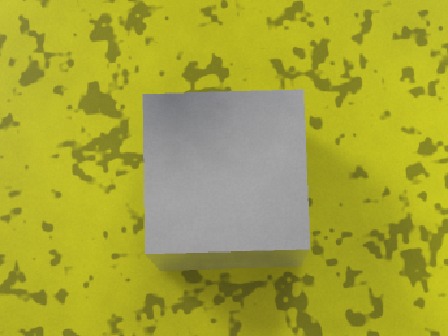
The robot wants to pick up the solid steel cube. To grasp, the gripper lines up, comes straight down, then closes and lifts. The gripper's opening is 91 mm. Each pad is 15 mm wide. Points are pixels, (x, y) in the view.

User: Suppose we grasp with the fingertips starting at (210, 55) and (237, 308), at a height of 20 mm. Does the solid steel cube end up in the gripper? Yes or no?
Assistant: Yes
